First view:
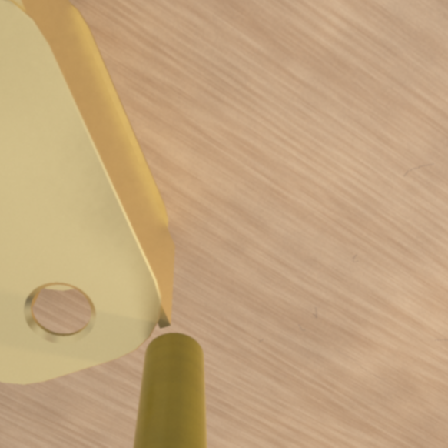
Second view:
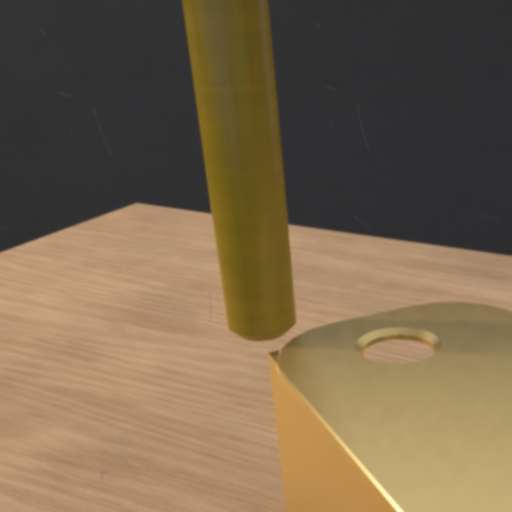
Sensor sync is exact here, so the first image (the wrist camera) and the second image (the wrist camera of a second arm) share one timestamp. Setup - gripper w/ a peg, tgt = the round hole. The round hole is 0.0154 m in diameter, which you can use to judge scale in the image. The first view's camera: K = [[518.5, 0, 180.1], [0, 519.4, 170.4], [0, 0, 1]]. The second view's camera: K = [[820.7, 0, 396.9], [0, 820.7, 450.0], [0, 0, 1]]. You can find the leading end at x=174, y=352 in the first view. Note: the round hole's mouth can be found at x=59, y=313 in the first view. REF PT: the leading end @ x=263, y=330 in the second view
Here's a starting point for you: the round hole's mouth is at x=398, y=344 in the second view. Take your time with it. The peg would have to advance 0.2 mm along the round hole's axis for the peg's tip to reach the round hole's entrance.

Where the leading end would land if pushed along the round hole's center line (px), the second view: x=263, y=331
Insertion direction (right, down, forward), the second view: [0.02, 0.85, 0.53]
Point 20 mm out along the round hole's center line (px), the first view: x=38, y=368
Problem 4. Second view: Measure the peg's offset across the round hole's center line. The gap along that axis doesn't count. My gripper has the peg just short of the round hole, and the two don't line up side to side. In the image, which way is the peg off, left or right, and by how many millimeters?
Left, 28.8 mm
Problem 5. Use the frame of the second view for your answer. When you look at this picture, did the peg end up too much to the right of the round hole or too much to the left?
left
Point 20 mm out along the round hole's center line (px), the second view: x=395, y=252
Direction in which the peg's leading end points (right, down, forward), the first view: [0.02, -0.34, 0.94]
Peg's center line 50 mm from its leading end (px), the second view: x=235, y=85
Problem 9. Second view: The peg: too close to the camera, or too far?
Too far
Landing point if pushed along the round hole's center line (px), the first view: x=174, y=351
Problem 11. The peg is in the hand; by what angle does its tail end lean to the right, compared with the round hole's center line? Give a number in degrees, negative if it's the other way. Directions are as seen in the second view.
0
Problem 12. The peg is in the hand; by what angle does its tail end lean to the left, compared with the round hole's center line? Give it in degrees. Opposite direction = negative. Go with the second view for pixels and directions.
0
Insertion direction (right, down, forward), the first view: [0.02, -0.34, 0.94]
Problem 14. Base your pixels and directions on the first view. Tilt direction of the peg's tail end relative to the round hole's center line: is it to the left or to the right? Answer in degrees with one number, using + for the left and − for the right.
0
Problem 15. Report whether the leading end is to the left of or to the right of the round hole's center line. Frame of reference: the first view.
Right
